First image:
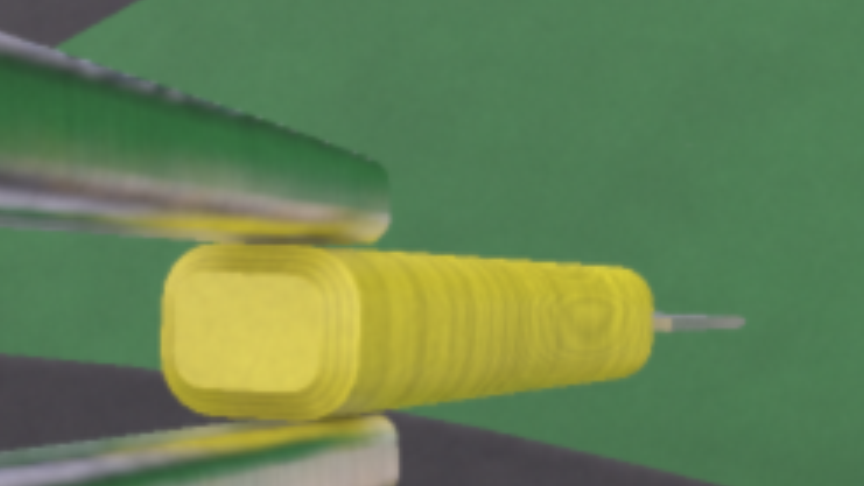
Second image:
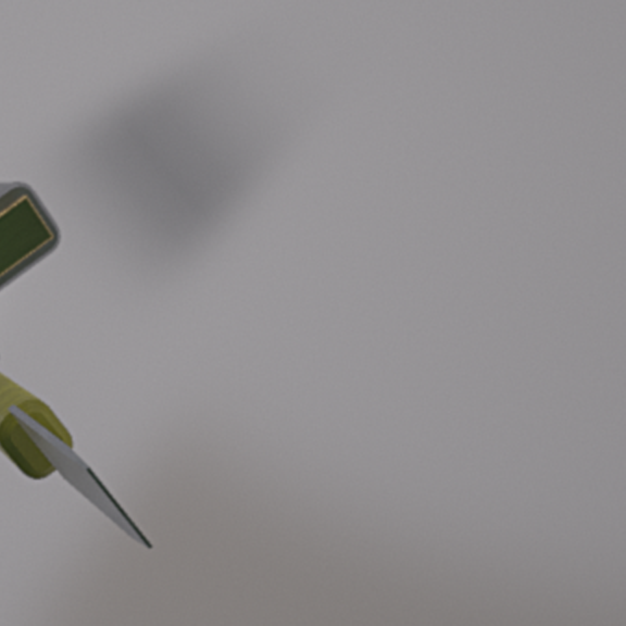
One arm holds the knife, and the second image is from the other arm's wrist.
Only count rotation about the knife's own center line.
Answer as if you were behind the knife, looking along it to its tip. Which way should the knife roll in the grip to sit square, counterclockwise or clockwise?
counterclockwise

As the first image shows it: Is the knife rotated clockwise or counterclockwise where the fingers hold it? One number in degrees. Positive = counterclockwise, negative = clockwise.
-4

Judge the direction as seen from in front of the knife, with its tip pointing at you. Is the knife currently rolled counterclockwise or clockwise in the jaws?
counterclockwise

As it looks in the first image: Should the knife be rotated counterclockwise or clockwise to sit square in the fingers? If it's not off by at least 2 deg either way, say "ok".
counterclockwise
